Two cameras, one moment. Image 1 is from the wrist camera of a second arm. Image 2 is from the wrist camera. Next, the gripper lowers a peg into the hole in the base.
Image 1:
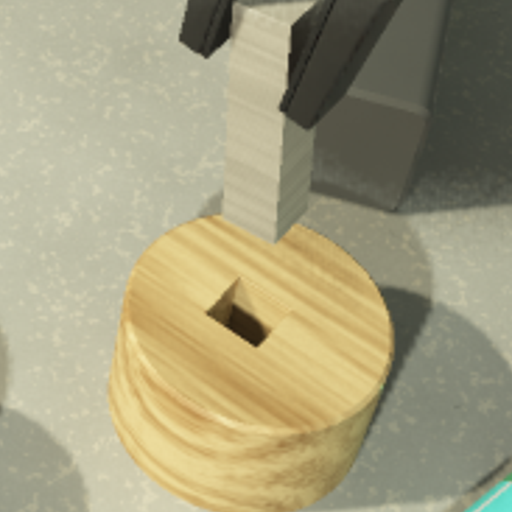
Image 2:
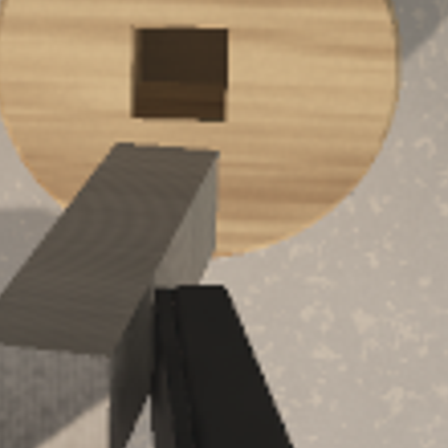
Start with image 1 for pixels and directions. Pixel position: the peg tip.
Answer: (264, 214)
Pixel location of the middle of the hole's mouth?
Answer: (248, 311)
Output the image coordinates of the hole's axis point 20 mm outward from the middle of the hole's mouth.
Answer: (269, 234)
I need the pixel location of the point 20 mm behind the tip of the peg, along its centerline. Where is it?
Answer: (271, 116)
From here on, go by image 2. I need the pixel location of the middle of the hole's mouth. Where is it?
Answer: (180, 73)
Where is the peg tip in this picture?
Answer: (166, 195)
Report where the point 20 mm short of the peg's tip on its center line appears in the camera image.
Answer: (116, 280)
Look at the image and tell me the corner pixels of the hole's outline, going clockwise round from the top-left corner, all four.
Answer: (133, 25), (229, 28), (226, 120), (131, 117)
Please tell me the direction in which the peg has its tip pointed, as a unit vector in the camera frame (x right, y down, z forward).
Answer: [0.27, -0.33, 0.90]
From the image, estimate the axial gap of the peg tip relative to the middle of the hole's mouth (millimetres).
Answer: 28.3
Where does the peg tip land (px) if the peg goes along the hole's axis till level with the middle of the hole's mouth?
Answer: (178, 106)
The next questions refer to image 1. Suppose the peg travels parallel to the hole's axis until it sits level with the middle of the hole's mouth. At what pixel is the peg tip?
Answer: (235, 324)
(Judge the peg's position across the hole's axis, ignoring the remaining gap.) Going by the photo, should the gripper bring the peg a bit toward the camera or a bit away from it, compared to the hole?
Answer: A bit away from the camera, 3.4 mm.
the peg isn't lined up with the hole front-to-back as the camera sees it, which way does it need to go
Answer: back, away from the camera
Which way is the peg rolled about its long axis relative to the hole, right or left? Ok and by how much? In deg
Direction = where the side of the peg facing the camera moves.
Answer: 0°
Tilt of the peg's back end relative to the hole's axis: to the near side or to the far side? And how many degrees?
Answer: 3° to the far side
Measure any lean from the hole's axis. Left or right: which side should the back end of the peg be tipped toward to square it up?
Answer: Right
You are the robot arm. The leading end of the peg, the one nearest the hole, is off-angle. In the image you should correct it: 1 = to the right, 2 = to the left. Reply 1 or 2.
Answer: 2
